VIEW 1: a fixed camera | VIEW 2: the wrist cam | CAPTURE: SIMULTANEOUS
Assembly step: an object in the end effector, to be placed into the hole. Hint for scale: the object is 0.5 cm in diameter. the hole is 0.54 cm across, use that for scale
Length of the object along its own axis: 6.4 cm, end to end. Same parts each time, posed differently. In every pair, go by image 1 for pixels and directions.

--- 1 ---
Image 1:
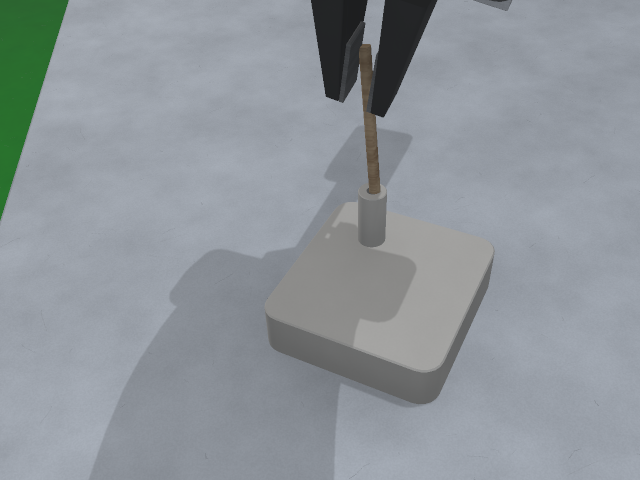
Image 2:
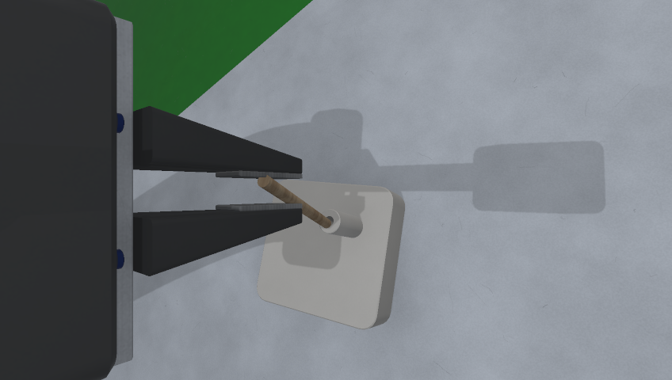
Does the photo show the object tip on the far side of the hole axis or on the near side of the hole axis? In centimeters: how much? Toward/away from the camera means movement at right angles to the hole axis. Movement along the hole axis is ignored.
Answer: 0.13 cm to the near side
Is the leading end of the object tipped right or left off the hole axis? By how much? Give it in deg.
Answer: 5° right
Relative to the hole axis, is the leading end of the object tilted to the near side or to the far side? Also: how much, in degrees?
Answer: 10° to the near side
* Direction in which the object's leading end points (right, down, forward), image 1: [0.10, 0.85, 0.52]

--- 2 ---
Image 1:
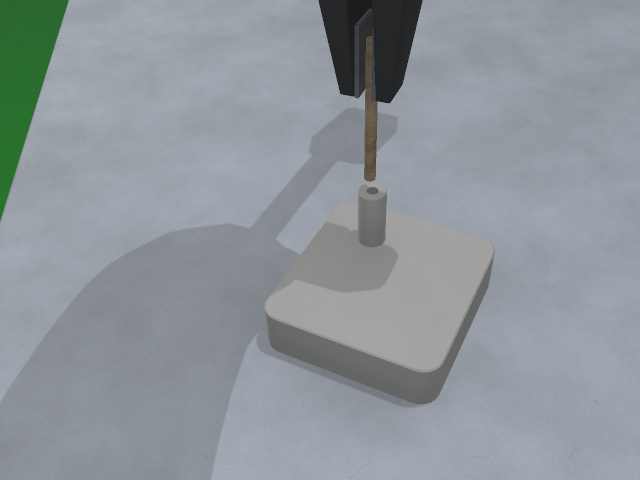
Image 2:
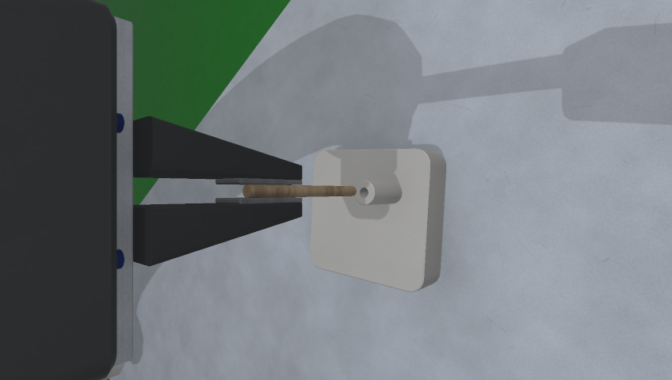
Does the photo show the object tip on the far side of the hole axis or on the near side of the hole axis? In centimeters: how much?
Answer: 0.12 cm to the near side
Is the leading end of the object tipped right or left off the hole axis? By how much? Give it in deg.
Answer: 0°
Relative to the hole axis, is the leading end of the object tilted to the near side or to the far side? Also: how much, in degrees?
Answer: 0°
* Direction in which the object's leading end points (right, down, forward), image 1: [0.03, 0.74, 0.67]

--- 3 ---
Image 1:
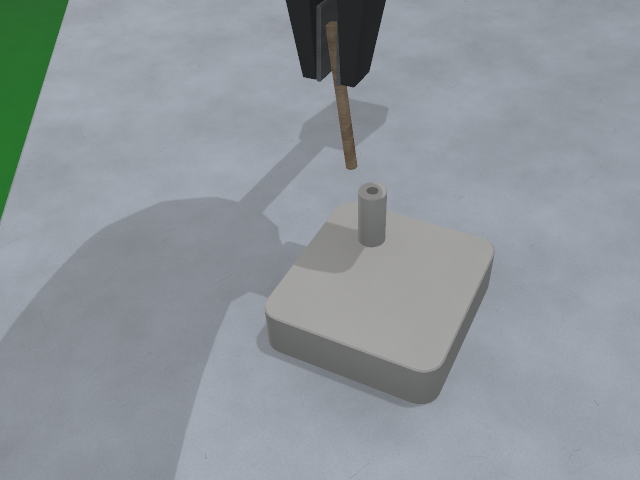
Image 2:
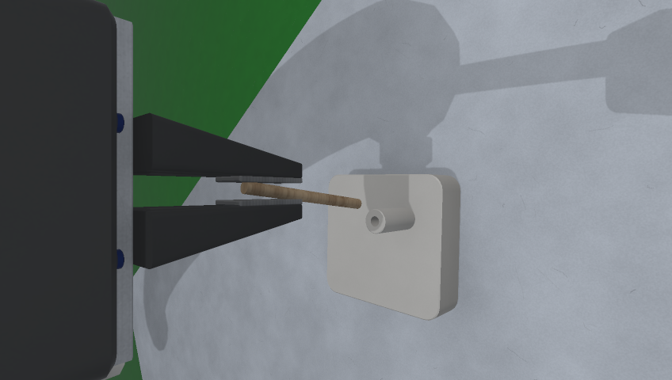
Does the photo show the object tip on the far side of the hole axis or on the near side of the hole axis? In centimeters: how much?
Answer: 0.20 cm to the far side
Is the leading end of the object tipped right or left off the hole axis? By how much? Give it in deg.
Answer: 7° right
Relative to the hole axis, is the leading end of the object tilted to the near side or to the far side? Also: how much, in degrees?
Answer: 2° to the near side
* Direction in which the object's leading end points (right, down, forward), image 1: [0.14, 0.76, 0.63]

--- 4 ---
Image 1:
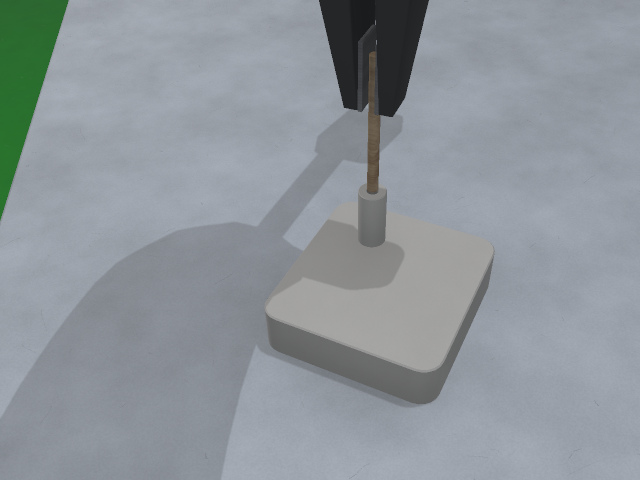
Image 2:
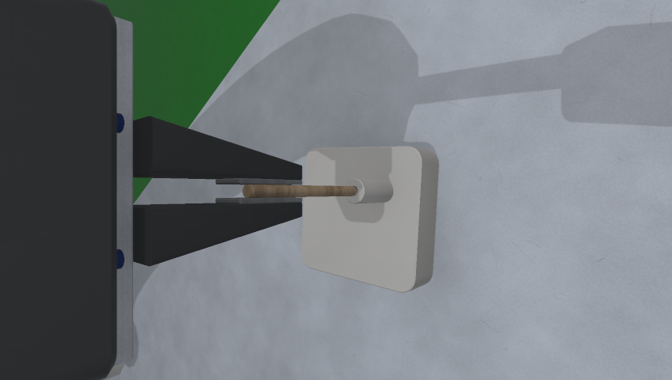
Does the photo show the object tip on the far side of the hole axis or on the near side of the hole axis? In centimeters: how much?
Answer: 0.00 cm
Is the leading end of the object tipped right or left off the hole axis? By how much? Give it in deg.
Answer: 0°
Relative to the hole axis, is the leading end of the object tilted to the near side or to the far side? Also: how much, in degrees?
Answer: 0°
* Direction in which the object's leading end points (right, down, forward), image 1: [0.03, 0.74, 0.67]

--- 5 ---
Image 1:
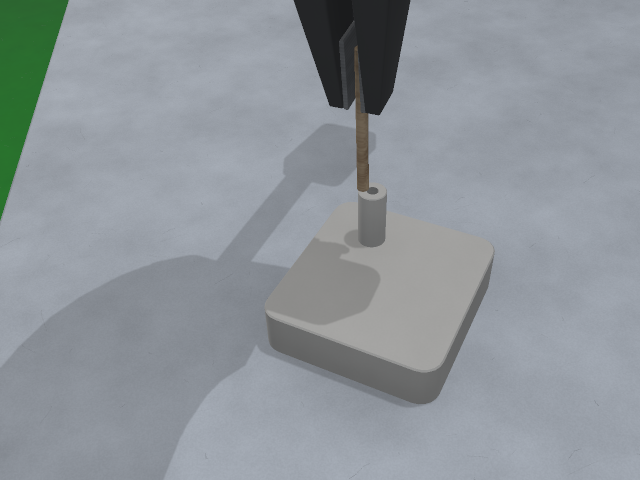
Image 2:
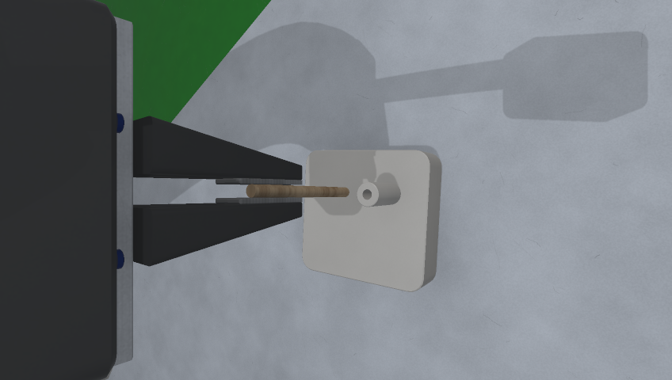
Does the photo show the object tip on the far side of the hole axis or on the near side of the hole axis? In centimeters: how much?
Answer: 0.78 cm to the near side
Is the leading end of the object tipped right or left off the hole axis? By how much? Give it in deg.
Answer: 1° right
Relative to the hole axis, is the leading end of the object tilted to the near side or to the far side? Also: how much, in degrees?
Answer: 0°
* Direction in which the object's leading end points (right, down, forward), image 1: [0.05, 0.74, 0.67]

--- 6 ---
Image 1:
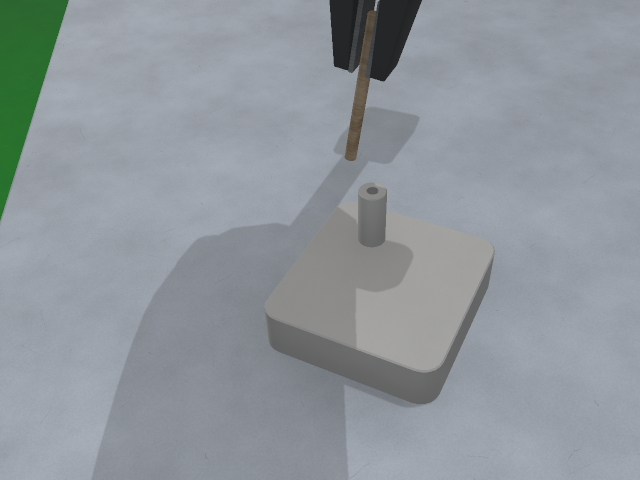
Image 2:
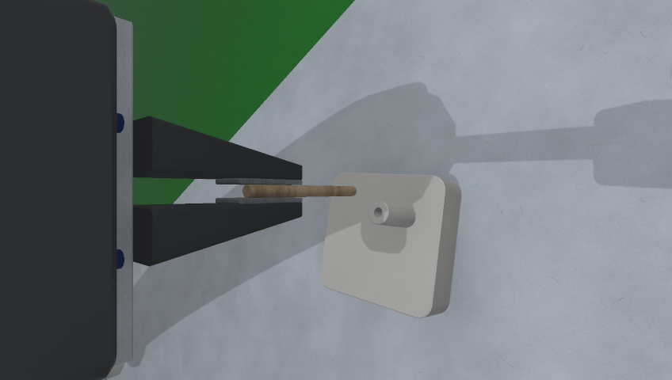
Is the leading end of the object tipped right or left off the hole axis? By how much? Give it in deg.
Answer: 8° left
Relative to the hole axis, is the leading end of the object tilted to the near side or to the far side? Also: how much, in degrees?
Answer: 0°
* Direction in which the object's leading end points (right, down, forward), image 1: [-0.11, 0.73, 0.68]
